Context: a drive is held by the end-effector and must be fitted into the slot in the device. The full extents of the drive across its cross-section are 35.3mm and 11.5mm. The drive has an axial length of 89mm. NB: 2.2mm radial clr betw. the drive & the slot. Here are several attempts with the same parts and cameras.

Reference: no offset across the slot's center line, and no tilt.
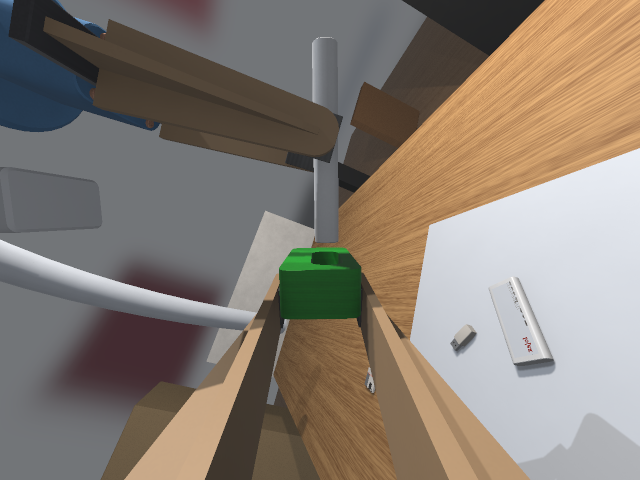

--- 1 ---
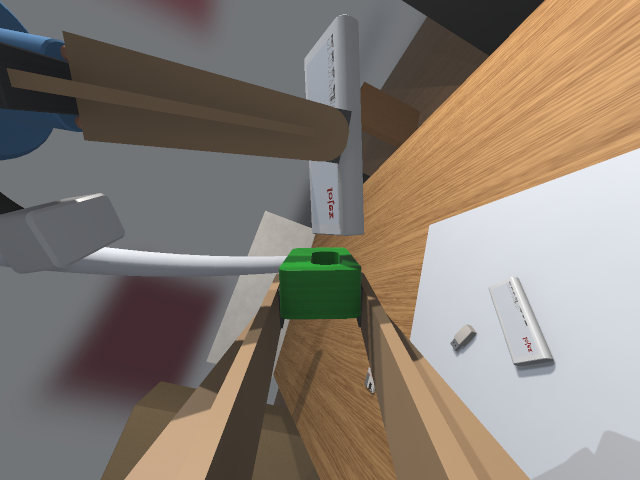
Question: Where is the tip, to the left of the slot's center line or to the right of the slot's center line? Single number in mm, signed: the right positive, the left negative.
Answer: 5.3

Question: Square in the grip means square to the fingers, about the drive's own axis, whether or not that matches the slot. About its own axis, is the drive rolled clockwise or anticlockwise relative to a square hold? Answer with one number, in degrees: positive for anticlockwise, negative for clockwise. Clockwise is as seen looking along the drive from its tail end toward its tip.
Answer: 29

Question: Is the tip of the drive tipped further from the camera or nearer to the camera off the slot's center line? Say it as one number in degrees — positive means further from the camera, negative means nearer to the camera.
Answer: -1
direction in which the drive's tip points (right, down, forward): [0.04, 1.00, 0.09]

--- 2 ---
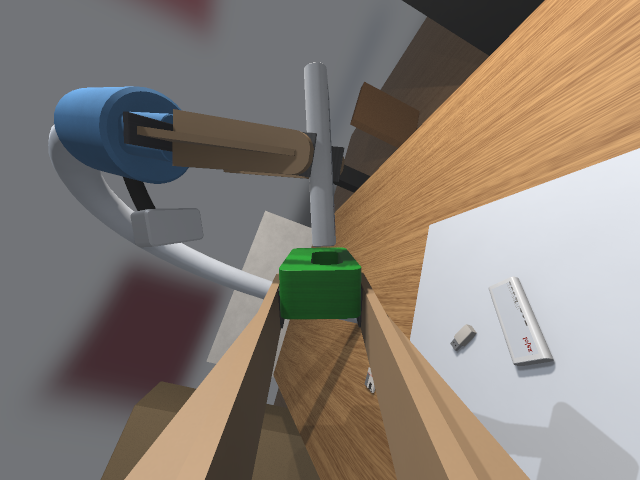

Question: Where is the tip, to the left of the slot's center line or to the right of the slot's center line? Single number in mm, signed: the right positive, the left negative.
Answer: -0.3

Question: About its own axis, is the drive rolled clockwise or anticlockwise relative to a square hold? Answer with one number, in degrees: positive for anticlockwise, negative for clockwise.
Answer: 22

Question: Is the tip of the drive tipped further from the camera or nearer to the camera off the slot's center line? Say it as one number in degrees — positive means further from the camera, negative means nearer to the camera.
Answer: -5
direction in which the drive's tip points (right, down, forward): [0.05, 1.00, 0.02]

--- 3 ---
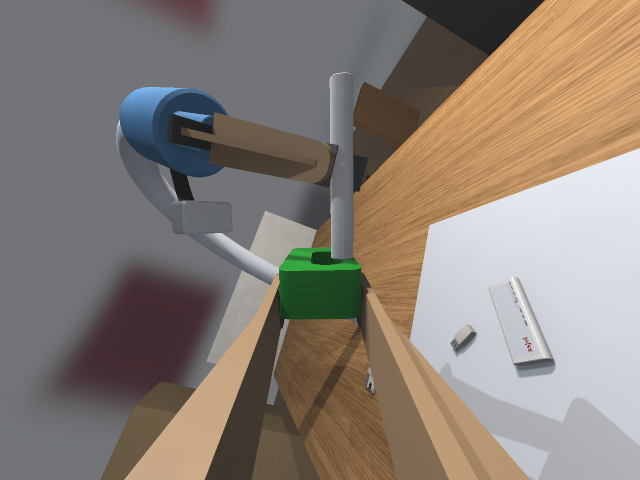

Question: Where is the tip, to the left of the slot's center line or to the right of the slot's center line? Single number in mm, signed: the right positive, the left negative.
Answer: 9.6

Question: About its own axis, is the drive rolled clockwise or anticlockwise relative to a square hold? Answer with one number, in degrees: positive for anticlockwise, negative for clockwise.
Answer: 28

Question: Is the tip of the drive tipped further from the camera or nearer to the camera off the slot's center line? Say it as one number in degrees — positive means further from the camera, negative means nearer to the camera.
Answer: 0
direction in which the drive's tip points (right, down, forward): [0.01, 0.99, 0.11]

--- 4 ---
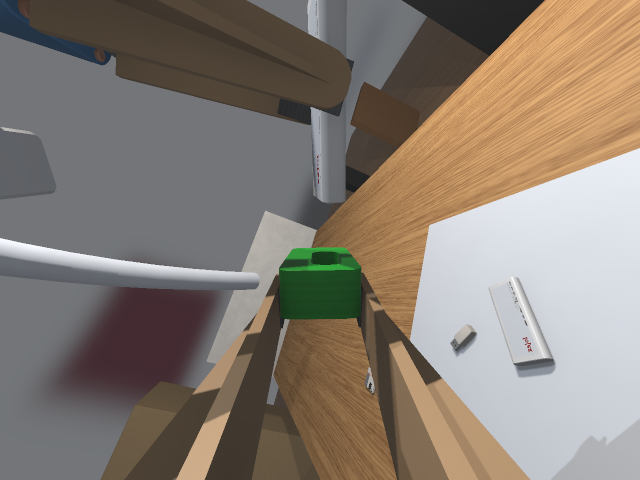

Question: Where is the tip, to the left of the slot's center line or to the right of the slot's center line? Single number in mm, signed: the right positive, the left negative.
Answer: 1.3

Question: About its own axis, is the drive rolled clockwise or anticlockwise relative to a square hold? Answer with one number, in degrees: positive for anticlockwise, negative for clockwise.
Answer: 0

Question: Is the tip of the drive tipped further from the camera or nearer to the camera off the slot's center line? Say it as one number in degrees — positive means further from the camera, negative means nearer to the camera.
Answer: 11
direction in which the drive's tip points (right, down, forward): [0.02, 0.95, 0.30]

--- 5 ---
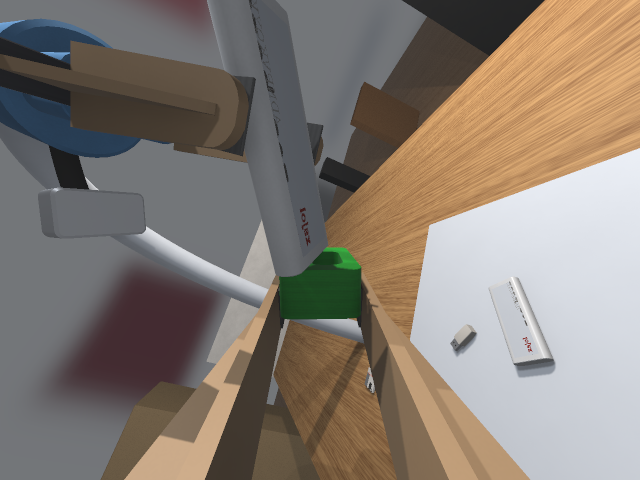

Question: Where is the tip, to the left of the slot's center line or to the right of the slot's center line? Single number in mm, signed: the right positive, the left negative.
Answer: -10.0

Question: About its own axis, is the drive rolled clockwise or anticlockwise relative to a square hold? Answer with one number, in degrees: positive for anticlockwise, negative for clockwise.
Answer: 5

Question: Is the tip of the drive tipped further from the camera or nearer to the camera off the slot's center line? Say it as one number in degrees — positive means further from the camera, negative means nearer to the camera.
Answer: 10
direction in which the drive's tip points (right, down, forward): [0.18, 0.94, 0.28]

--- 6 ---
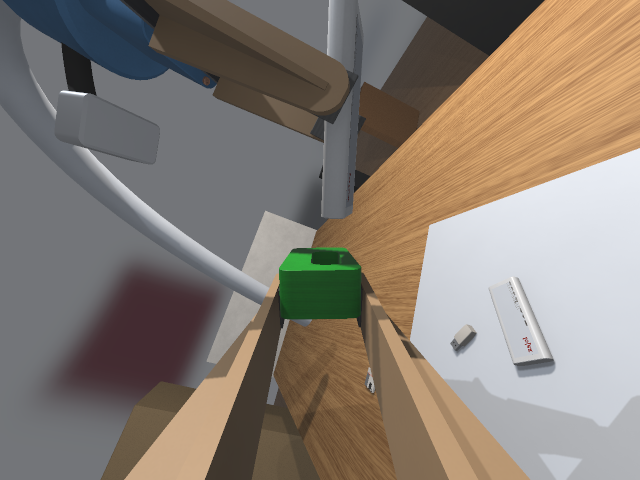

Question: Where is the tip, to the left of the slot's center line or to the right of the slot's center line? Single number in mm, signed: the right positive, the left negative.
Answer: 6.8

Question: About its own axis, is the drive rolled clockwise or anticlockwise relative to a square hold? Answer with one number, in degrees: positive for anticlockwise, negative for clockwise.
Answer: 0

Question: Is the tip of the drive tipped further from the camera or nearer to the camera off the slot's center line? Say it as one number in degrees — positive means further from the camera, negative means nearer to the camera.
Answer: 6
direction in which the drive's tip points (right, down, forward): [-0.04, 0.98, 0.21]

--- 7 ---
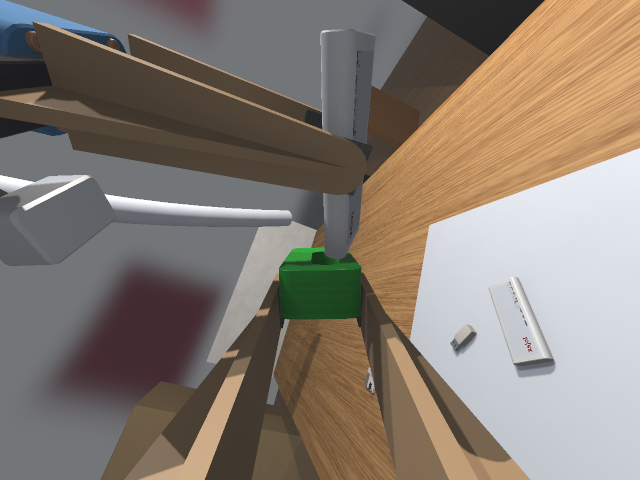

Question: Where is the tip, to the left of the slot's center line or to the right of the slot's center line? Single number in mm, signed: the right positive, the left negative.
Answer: 9.5

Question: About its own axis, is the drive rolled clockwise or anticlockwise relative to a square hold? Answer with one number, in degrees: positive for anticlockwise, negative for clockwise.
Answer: -23

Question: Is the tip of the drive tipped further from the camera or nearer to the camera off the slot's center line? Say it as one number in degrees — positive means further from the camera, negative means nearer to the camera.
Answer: 31
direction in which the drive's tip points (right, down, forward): [0.03, 0.80, 0.60]
